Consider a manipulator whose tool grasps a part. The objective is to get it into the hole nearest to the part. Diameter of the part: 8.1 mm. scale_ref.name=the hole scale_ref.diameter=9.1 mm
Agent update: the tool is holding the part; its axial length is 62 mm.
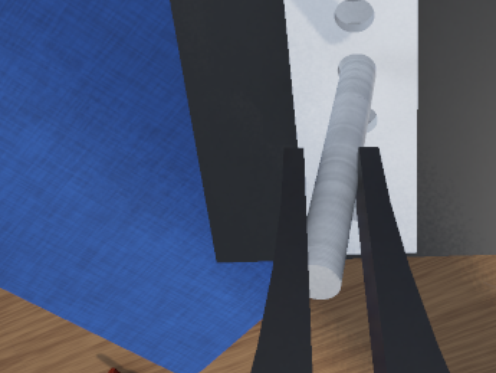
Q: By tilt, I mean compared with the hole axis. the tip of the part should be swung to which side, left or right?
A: left
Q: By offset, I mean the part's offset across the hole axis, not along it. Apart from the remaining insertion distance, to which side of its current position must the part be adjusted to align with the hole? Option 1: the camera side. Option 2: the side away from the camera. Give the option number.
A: 2
